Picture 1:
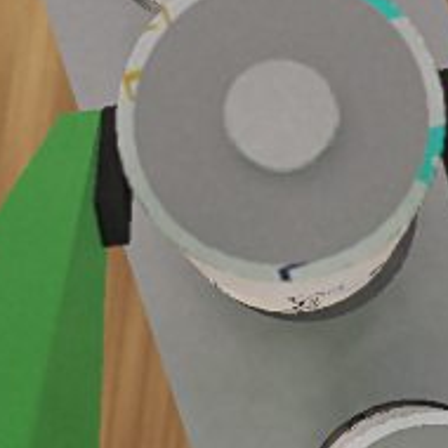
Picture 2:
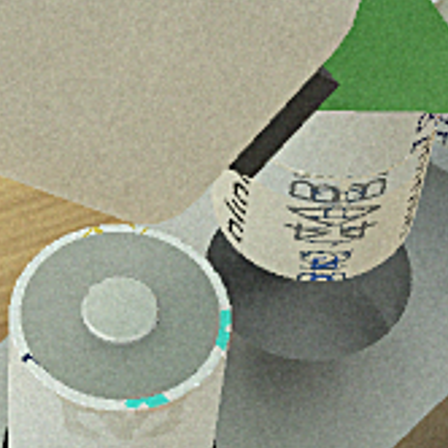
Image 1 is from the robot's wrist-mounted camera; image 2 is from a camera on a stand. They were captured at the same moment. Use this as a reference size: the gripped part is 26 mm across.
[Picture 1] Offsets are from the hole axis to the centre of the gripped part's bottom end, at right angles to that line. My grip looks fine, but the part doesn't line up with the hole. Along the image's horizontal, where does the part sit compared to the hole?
To the left of it.
